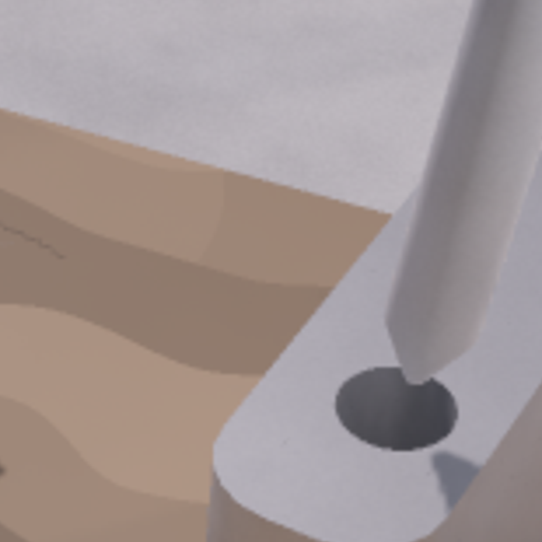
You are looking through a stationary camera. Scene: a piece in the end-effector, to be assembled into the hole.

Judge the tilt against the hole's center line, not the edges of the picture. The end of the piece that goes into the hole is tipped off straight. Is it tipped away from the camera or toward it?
away
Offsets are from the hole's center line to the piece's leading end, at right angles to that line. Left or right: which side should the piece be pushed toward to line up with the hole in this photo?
left
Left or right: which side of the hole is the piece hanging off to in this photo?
right
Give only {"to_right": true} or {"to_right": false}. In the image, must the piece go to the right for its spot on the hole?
{"to_right": false}
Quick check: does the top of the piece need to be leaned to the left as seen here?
Yes.
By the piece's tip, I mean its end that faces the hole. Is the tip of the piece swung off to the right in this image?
No.
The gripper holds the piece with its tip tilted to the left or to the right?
The tip is tilted to the left.
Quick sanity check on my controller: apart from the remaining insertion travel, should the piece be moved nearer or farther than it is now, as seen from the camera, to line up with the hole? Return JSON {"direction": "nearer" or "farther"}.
{"direction": "farther"}
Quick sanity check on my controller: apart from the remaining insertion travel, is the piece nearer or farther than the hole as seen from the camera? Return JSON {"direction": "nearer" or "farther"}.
{"direction": "nearer"}
